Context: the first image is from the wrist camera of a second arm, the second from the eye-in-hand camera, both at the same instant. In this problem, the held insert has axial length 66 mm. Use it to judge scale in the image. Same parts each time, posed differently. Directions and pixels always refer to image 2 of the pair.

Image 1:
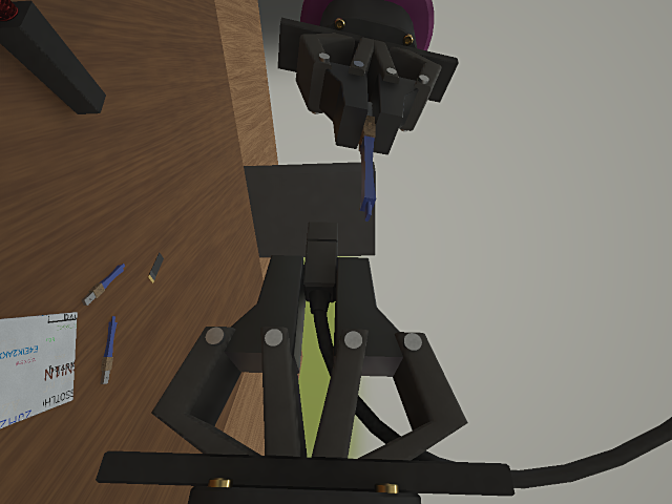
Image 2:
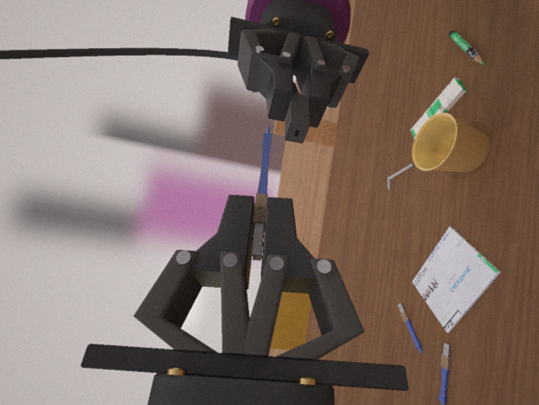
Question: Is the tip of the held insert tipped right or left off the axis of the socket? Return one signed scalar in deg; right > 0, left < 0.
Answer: 1.0

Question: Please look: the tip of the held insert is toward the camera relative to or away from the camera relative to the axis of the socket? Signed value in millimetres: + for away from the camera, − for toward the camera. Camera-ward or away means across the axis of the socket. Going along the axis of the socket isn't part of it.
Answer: -6.4

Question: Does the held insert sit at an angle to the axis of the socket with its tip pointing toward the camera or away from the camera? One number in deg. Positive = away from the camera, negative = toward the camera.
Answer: -2.0

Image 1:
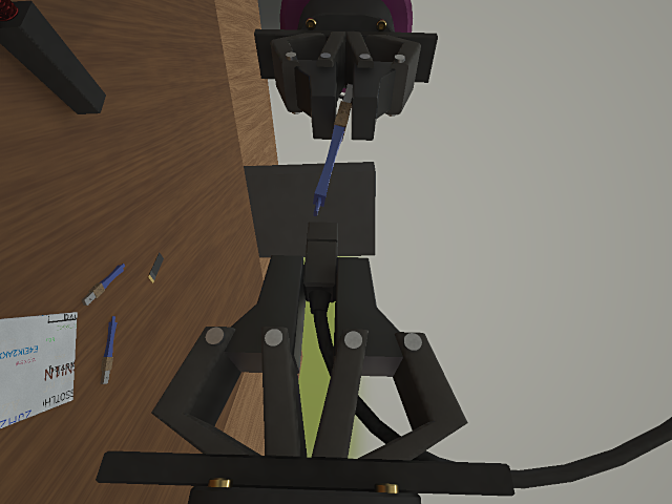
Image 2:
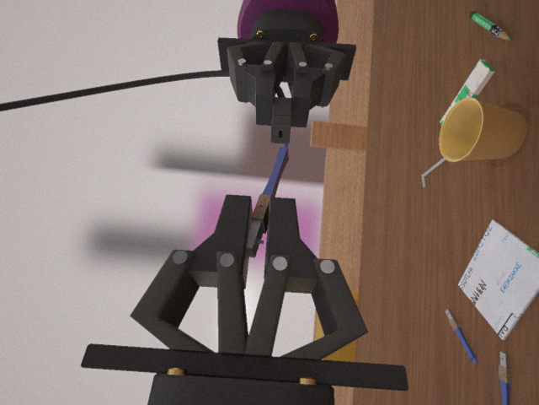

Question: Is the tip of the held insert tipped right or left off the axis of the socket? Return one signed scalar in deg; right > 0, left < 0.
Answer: 10.3

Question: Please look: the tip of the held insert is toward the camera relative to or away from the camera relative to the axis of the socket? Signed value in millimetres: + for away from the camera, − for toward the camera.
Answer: -0.1

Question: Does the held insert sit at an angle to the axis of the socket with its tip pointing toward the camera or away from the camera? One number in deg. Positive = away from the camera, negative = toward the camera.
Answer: 6.8

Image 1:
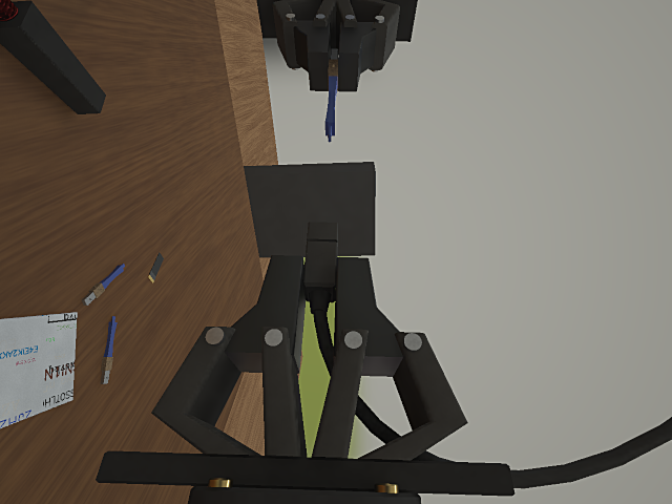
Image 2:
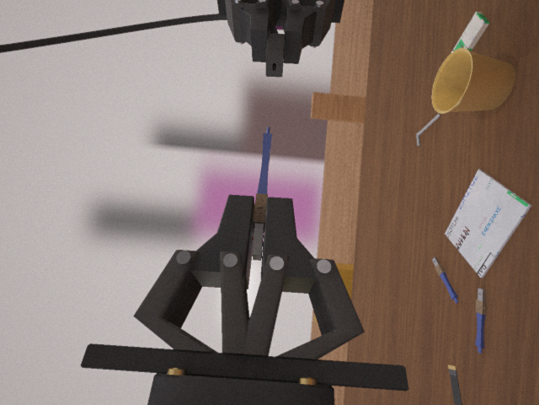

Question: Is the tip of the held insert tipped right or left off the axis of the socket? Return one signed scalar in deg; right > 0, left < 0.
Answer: 0.0

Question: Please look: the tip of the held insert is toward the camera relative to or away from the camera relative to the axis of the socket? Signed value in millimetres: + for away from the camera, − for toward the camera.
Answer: 0.0

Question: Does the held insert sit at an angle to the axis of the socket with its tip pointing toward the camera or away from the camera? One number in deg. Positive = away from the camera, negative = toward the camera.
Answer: 0.0

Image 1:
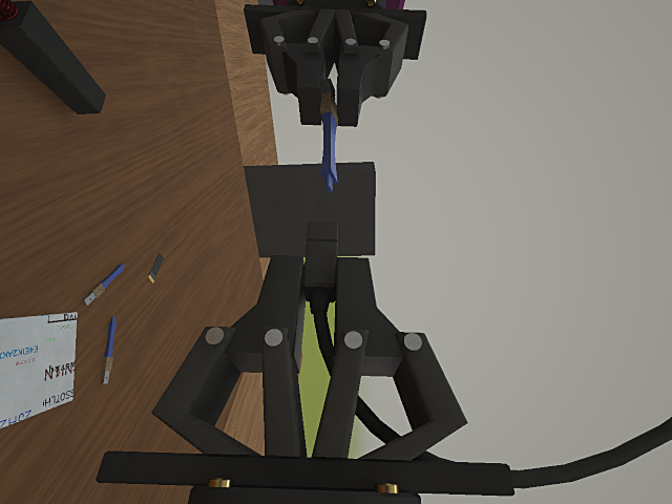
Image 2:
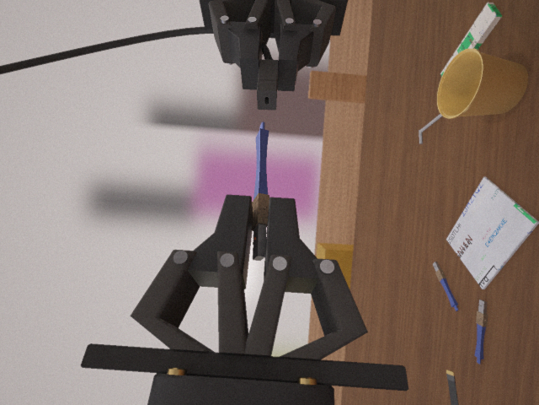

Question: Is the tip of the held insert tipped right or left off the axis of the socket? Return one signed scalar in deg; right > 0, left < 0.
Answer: -2.2

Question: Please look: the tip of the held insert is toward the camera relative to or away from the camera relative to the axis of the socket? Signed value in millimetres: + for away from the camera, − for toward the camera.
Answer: -2.6

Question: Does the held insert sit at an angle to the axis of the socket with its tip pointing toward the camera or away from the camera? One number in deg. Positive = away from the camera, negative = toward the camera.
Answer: 0.3

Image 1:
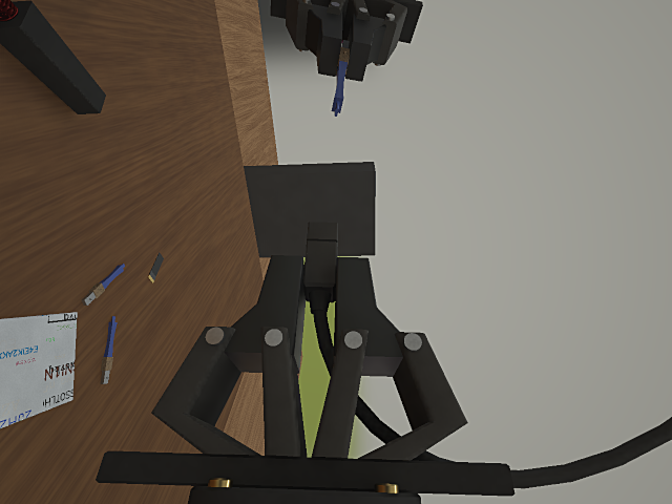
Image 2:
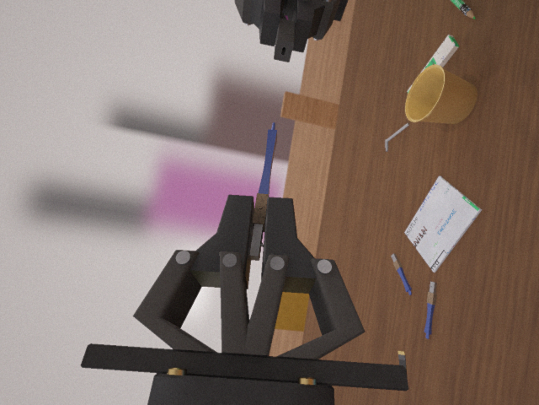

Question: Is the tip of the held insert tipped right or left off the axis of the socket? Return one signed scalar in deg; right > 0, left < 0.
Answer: 3.0

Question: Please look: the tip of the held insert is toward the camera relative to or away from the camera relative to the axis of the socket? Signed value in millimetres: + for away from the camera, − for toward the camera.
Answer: -2.4

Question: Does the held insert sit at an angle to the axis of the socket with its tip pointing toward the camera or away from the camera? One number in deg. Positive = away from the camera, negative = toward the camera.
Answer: -4.1
